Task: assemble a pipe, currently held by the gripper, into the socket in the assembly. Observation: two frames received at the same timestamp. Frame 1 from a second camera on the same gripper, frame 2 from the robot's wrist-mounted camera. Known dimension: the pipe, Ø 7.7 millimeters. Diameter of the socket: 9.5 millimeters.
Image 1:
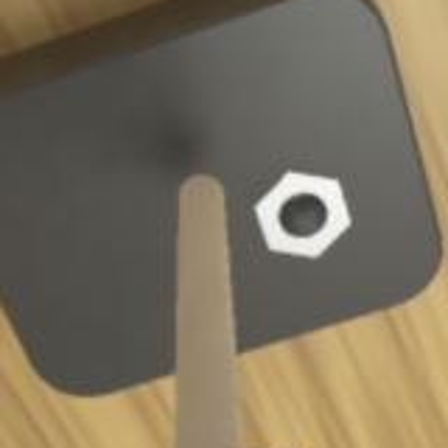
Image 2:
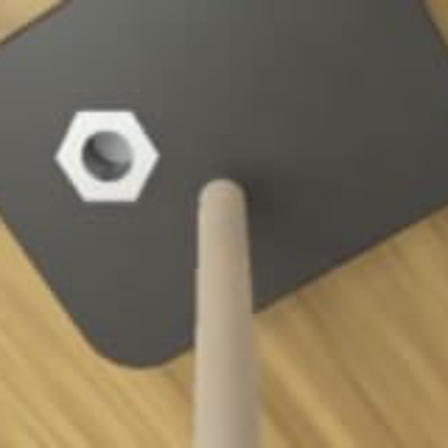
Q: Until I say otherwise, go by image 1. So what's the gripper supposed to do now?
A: Tilt the pipe's back end 6° farther from the camera, pivoting on its leading end. Move the pipe 17 mm right and 13 mm farther from the camera. Then push it straight in.
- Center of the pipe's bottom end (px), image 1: [201, 195]
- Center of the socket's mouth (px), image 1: [303, 215]
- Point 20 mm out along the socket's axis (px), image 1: [315, 265]
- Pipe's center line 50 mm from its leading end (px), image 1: [204, 316]
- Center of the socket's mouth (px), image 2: [107, 156]
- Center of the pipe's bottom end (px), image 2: [221, 201]
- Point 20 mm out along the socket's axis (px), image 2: [92, 182]
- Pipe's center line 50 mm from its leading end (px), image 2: [225, 323]
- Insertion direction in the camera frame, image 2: [0.01, -0.39, 0.92]
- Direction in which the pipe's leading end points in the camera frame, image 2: [-0.03, -0.47, 0.88]
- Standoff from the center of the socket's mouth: 12 mm
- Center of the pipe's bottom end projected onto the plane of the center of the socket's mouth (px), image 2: [224, 185]
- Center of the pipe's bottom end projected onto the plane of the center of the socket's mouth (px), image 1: [199, 169]
